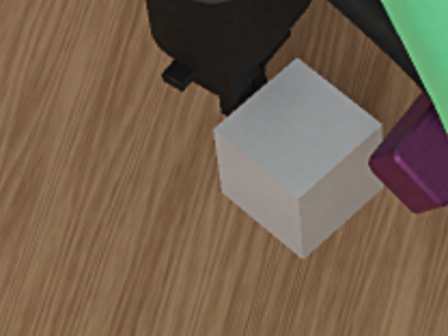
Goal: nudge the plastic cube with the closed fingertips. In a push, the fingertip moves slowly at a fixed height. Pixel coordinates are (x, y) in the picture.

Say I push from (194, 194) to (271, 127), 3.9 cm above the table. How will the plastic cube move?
It slides, and turns clockwise by about 30° (seen from above).
